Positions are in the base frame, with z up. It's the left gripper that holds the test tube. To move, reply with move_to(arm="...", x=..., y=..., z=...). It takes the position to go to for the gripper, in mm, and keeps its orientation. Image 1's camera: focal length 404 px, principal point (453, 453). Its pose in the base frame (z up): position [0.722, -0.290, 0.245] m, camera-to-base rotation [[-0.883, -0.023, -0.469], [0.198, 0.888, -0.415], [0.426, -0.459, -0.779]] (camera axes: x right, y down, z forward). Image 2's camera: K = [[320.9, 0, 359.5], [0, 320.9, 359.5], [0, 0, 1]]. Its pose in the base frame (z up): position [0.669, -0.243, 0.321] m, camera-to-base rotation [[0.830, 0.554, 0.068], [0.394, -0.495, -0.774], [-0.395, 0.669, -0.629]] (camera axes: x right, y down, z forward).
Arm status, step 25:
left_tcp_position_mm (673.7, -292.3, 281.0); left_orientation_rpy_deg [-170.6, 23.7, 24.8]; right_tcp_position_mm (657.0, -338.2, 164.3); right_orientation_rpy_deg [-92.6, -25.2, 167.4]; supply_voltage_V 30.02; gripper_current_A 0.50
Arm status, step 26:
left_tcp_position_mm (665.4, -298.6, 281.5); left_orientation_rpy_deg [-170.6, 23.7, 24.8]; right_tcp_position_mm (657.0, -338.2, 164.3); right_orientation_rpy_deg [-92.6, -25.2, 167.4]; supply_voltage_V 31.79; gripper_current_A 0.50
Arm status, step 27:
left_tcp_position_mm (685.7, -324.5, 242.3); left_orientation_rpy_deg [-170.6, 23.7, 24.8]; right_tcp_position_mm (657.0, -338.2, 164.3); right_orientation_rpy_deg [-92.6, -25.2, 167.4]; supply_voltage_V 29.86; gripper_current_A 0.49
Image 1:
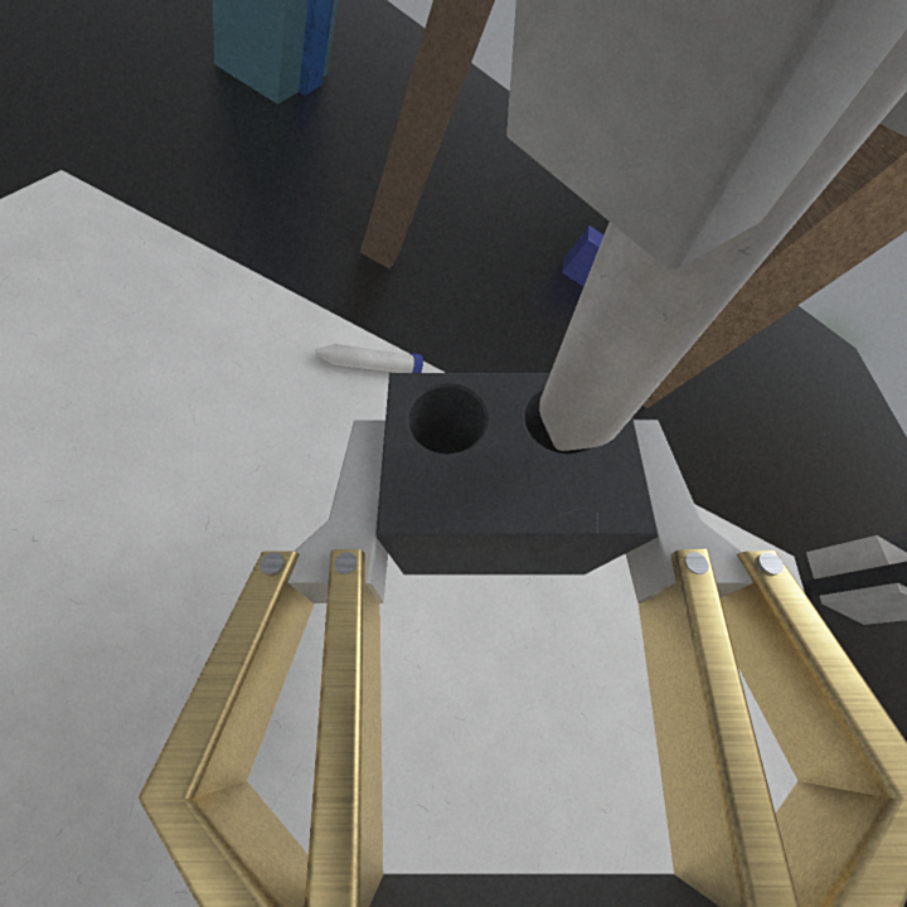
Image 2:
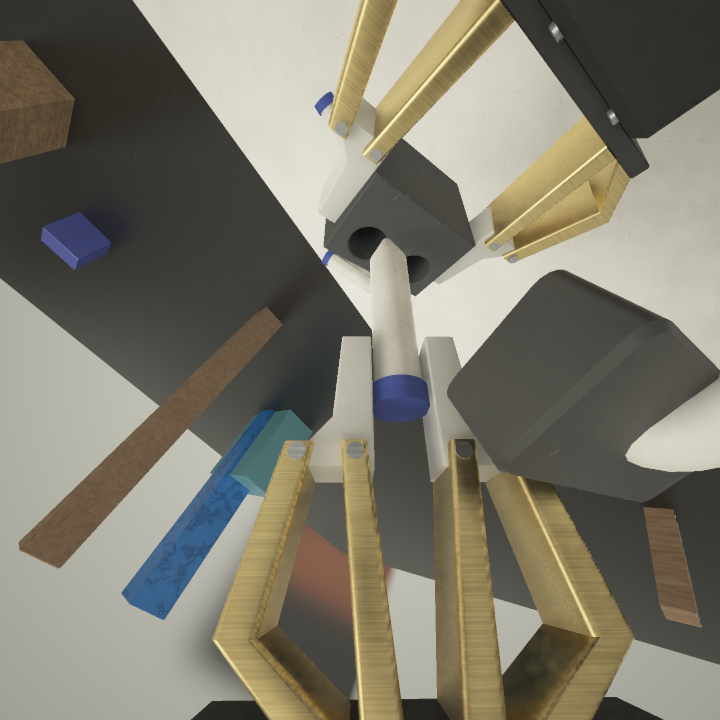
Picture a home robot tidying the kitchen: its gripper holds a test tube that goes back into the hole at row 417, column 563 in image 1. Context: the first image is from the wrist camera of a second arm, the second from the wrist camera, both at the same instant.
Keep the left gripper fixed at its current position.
move_to(arm="left", x=685.7, y=-324.5, z=242.3)
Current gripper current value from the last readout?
0.49 A
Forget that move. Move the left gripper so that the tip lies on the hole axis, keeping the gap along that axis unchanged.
move_to(arm="left", x=681.3, y=-333.6, z=244.4)
